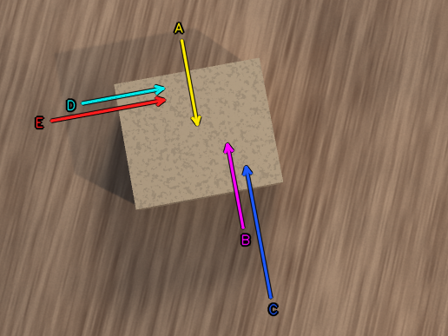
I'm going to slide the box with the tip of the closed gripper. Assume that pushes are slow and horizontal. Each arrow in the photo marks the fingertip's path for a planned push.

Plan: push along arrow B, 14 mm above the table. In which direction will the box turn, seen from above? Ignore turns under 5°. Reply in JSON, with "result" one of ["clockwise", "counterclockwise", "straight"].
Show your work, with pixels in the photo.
The push goes from [243, 227] to [227, 144].
In the photo, it goes mostly up.
The center of mass is at [199, 136].
The push's line passes right of the center of mass.
Pushing up, right of the center of mass, turns it counterclockwise.
Answer: {"result": "counterclockwise"}
